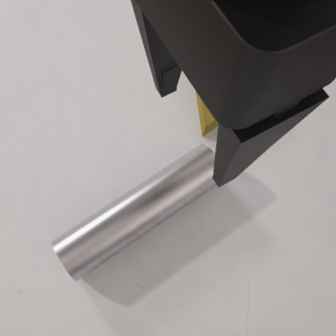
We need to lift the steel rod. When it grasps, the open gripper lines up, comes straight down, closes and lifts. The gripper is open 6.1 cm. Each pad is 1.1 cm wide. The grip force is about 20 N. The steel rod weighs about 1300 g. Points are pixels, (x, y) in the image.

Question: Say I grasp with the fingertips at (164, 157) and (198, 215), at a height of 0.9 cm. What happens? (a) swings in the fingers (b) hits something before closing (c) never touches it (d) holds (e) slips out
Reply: a
